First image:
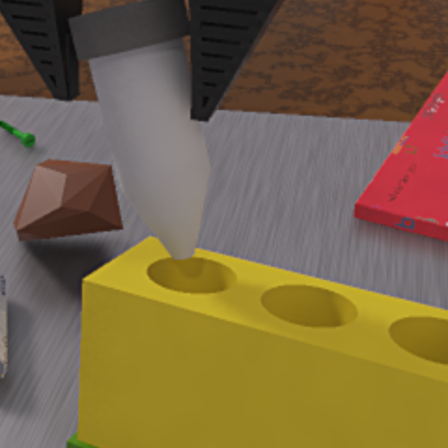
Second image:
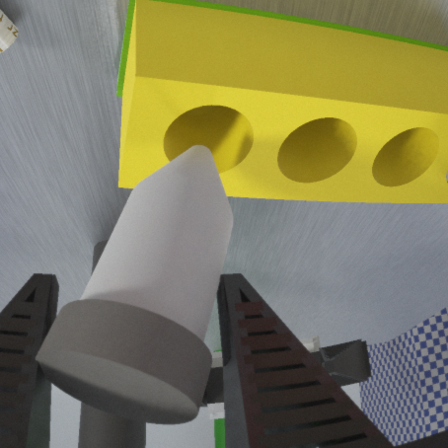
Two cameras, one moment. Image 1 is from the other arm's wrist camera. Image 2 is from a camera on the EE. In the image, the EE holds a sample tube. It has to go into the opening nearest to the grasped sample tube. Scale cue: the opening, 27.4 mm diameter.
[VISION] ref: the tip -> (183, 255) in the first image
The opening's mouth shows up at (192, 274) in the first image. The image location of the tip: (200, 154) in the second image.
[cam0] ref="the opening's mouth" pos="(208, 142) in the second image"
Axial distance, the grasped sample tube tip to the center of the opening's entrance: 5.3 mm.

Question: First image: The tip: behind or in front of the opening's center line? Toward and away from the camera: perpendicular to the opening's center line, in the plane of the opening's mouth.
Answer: behind
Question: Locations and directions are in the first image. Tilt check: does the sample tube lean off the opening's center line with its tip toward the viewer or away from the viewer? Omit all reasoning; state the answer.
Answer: toward
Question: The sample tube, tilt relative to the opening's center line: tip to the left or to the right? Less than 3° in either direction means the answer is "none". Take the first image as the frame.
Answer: right
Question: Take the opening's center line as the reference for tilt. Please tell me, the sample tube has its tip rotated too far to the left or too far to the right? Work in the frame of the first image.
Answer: Too far to the right.
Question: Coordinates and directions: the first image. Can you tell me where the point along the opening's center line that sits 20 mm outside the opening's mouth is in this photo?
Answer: (197, 211)
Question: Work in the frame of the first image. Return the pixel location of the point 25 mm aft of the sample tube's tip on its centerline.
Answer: (164, 175)
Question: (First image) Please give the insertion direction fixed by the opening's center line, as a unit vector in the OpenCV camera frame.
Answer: [-0.07, 0.92, 0.38]
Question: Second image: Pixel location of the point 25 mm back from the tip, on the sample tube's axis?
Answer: (179, 216)
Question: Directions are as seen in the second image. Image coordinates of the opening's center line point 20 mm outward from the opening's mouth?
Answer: (217, 190)
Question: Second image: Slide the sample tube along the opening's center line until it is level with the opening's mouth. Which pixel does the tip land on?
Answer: (198, 142)
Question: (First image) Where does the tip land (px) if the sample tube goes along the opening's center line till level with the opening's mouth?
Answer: (182, 272)
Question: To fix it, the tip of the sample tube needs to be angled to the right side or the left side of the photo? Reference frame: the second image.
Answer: It needs to be angled to the left side.
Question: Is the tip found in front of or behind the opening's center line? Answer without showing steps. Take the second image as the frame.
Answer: in front
